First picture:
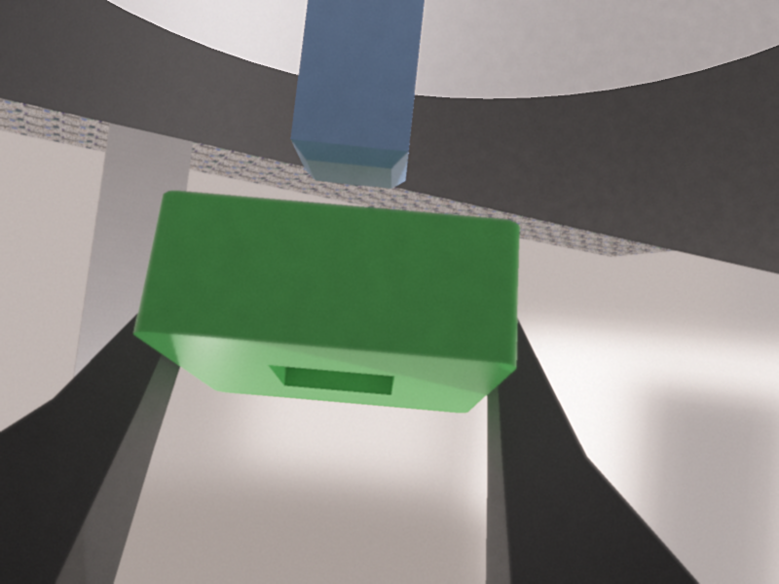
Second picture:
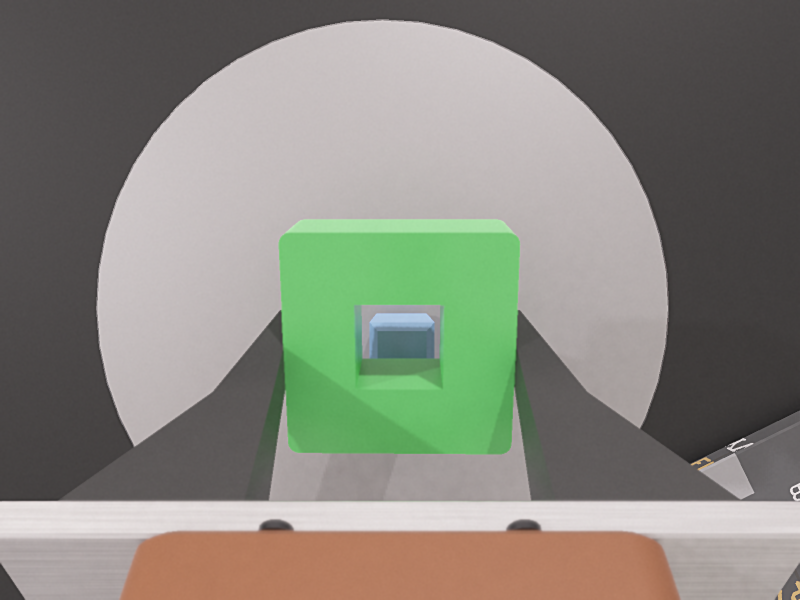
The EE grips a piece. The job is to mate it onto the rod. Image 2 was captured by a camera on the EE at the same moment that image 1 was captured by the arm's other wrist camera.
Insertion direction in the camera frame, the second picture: [0.00, -0.02, 1.00]
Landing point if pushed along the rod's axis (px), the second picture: (400, 318)
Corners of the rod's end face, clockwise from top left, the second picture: (377, 331), (426, 331), (426, 379), (377, 379)
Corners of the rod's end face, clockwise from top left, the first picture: (305, 159), (391, 168), (391, 188), (315, 180)
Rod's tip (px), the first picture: (351, 175)
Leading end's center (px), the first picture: (347, 265)
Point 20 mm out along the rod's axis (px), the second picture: (402, 365)
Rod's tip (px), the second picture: (402, 355)
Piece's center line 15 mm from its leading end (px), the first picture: (337, 360)

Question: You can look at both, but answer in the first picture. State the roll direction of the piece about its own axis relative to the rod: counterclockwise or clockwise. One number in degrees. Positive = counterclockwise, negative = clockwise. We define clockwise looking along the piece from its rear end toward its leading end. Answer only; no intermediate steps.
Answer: 0

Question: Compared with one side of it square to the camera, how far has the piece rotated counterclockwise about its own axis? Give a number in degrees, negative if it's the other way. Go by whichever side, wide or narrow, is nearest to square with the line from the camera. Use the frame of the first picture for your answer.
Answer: 4

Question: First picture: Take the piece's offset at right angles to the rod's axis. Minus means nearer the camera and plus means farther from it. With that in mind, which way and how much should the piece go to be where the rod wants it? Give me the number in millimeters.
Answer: -8.7 mm
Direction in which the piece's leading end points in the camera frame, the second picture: [0.02, -0.25, 0.97]
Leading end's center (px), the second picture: (400, 321)
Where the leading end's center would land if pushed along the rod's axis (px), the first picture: (356, 189)

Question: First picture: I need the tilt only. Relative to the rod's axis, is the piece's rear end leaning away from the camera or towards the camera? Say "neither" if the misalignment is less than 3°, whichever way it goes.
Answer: Towards

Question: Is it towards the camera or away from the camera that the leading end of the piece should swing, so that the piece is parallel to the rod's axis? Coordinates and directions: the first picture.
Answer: Towards

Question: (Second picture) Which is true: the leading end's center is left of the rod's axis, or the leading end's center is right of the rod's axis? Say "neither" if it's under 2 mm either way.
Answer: neither

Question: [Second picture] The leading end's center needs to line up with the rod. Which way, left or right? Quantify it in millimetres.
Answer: Right, 0.3 mm

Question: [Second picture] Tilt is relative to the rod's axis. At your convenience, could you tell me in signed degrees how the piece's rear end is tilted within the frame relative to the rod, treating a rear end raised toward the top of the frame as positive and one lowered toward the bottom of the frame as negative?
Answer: -13°

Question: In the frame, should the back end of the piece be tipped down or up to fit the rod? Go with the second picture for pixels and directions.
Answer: up
